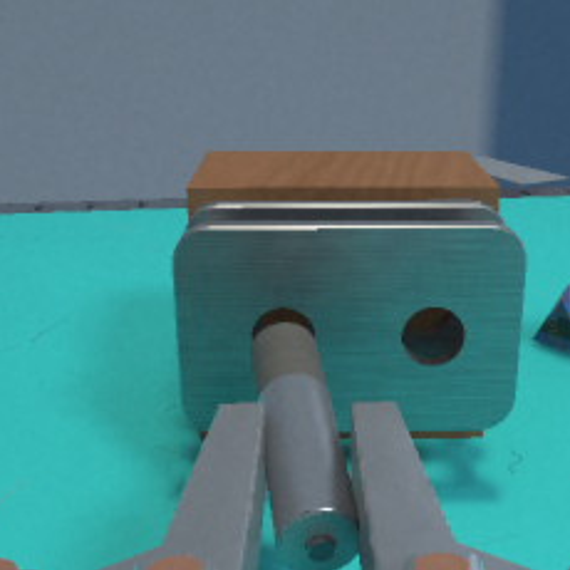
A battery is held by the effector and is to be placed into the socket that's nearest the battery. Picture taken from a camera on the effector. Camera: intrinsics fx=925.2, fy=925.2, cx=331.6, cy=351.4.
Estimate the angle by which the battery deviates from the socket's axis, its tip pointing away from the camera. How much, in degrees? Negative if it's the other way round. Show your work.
If it were straight, the battery would be seen about 22° from end-on
It's seen about 32° from end-on
Its rear end leans 32 - 22 = 10° away from the camera, so its tip points towards the camera
Answer: -10
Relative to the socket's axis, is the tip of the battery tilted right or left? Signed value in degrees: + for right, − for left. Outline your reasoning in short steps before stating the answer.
Tip at (283, 350)
30 mm back along its center line: (306, 469)
If it were straight, that would be at (278, 437)
The difference has a component of 30.2 px right
At about 7.79 px/mm, that's 30.2 / 7.79 = 3.9 mm
Its rear end leans asin(3.9 / 30) = 7° that way, so its tip points left
Answer: -7
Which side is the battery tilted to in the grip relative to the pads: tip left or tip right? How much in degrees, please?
7 degrees left
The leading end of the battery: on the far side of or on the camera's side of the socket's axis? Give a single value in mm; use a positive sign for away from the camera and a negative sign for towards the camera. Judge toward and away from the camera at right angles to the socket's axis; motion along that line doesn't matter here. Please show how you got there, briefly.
Tip at (283, 350), socket at (283, 337)
Gap along the axis ≈ 15.1 mm
Pushed straight in, it lands at (285, 317)
Its miss has a component of 20.0 px towards the camera
Scale that way ≈ 5.42 px/mm
Offset = 20.0 / 5.42 = 3.7 mm
Answer: -3.7
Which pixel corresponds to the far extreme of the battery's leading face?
(281, 377)
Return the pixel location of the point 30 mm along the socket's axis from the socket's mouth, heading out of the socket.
(278, 412)
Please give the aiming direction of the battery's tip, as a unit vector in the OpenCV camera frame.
[-0.14, -0.52, 0.84]
